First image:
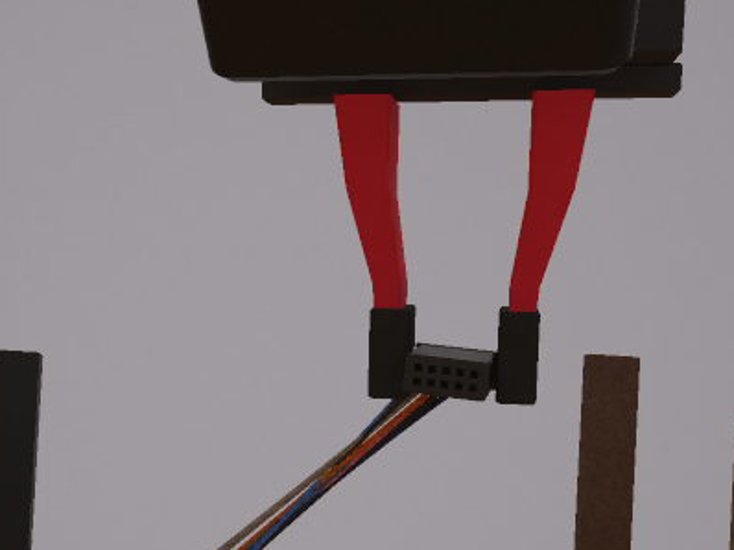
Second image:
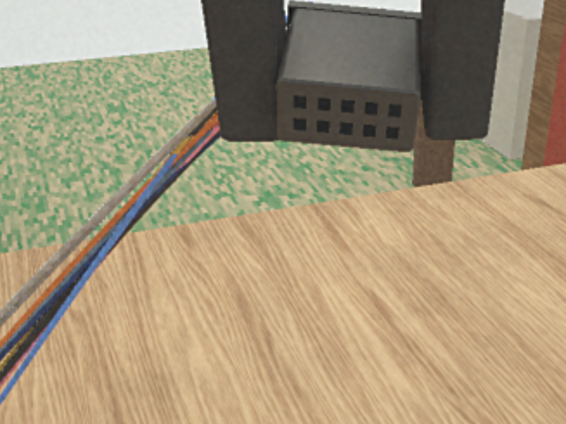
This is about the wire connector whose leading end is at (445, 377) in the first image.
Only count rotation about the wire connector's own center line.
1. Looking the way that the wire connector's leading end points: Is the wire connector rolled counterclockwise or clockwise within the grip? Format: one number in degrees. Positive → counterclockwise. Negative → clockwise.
5
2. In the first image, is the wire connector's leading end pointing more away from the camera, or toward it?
Toward
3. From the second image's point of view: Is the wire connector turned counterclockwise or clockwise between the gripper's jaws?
Clockwise
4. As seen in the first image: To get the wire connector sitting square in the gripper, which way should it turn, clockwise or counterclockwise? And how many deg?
Counterclockwise, 5 deg
